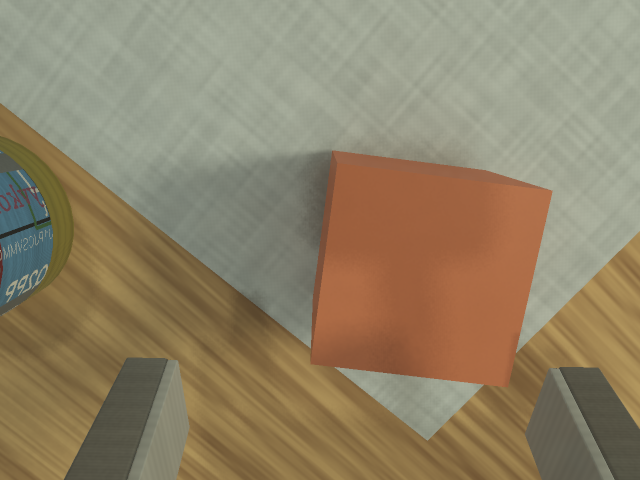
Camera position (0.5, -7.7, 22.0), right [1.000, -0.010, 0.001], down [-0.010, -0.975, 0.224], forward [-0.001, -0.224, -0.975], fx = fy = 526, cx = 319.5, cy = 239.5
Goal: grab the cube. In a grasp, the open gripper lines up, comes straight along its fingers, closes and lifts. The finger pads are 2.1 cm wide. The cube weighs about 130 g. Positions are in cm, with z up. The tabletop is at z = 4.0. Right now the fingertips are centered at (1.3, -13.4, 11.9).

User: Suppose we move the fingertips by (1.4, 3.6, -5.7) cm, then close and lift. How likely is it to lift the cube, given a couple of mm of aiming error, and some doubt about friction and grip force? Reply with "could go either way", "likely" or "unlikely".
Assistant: likely

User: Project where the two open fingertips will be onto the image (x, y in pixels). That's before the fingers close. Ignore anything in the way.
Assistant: (270, 187) and (516, 193)
